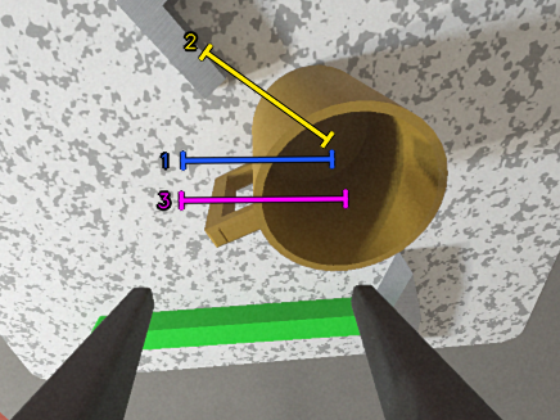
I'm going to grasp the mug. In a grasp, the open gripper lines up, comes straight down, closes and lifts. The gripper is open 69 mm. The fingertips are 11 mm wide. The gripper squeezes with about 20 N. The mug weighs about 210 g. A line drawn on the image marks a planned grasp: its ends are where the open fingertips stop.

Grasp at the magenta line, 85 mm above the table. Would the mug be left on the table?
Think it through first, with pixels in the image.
Open fingertips: [181, 200] and [345, 198]
Way in: clear.
The fingers overlap it by 6 mm from their tips.
Width at the pads: 4 mm
Once gripped, the pads press on it about 5° from head-on.
Weight: about 210 g
Center of mass: [312, 156], 31 mm horizontally from the middle of where it's gripped
The pads can hold that.
Answer: No.
